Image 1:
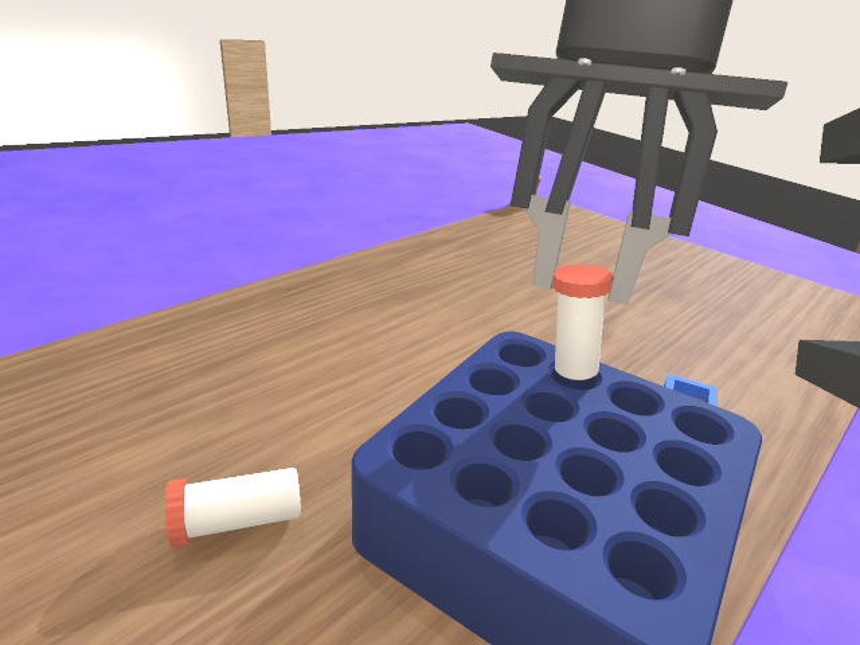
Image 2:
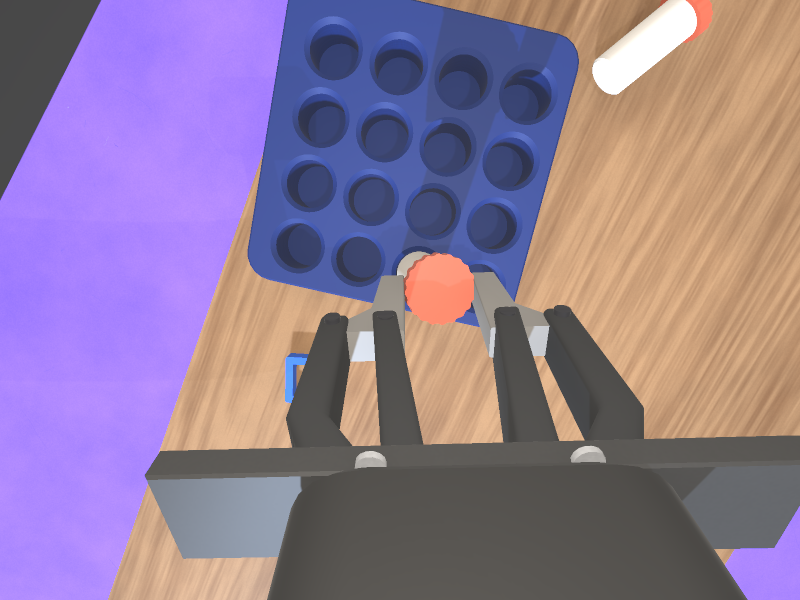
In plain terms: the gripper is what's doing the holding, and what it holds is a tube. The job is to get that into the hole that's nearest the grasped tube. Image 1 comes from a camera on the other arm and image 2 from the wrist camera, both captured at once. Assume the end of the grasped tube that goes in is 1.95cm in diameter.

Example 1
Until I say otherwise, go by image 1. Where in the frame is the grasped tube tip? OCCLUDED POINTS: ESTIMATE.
(576, 370)
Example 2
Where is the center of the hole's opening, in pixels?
(575, 373)
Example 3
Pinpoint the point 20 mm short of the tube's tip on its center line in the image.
(578, 331)
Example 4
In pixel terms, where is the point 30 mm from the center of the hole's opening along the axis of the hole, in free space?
(588, 317)
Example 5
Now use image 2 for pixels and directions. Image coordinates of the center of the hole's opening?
(418, 273)
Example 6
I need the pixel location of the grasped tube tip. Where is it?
(418, 273)
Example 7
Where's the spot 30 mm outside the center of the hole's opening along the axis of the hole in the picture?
(420, 281)
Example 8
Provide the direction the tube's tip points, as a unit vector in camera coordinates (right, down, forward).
[-0.12, -0.18, 0.98]
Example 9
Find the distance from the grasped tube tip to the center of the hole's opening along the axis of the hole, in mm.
2
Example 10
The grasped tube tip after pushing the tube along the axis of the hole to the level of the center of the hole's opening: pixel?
(418, 272)
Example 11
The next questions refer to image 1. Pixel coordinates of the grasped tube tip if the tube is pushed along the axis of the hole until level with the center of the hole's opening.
(575, 374)
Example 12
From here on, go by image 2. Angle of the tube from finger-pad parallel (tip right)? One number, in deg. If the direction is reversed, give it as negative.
-7.8
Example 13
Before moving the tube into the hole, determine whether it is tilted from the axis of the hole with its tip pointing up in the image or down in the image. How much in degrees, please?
1.1 degrees up
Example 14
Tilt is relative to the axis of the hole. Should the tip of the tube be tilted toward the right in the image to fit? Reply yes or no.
yes
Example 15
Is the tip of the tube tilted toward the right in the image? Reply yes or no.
no
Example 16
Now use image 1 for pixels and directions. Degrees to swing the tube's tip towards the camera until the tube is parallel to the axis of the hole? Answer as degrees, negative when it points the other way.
-1.4
